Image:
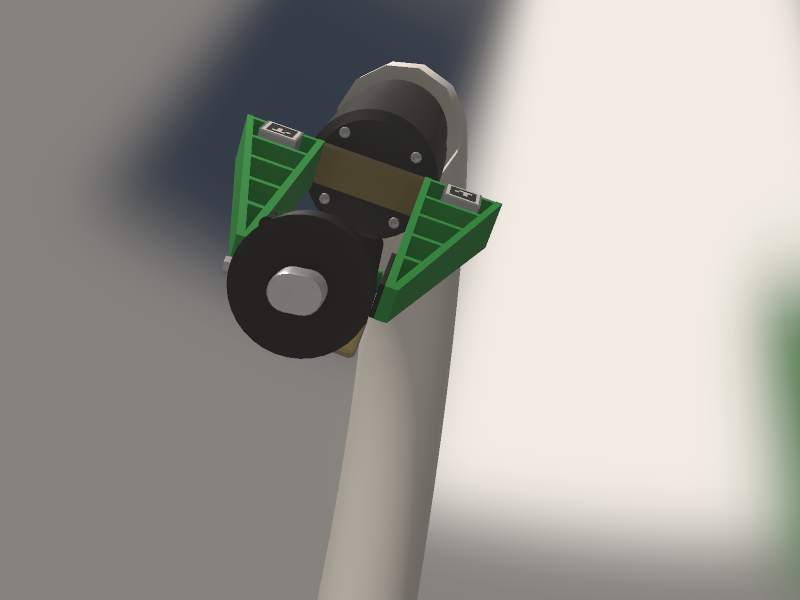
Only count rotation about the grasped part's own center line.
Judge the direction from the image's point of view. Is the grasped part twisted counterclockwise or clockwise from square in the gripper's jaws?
Counterclockwise
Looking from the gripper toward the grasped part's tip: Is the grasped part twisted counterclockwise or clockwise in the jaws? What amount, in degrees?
Clockwise, 7.4°
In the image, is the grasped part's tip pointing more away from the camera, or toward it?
Toward
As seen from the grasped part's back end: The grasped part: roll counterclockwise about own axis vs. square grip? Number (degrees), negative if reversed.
-7.4
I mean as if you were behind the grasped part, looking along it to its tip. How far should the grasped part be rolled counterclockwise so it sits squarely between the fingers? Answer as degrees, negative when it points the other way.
+7.4
